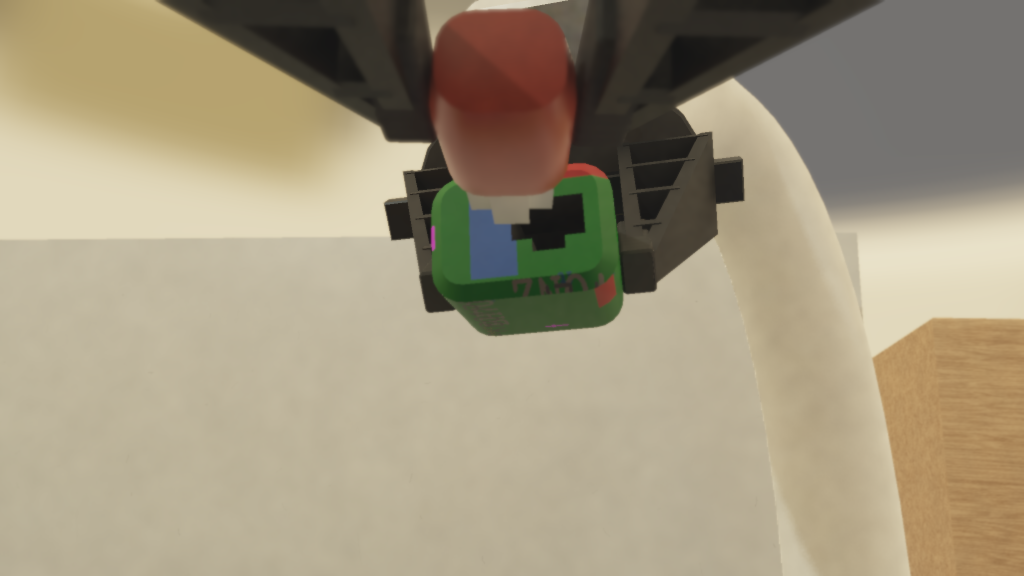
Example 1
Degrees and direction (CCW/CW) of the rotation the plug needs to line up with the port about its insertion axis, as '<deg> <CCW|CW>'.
2.6 CCW
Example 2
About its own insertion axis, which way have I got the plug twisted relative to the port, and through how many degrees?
Clockwise, through 2.6 degrees.
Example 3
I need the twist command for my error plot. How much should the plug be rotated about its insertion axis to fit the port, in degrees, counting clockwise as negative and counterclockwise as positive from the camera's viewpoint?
2.6°
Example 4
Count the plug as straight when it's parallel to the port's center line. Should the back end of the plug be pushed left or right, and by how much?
Left, 6.1°
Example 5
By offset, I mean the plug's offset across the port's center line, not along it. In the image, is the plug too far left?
Yes
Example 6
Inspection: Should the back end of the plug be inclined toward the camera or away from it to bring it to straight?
The back end should be inclined 9.7° away from the camera.
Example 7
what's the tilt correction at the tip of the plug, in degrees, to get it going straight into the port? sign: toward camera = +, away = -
+9.7°
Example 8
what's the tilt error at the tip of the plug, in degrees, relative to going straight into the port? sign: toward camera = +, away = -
-9.7°
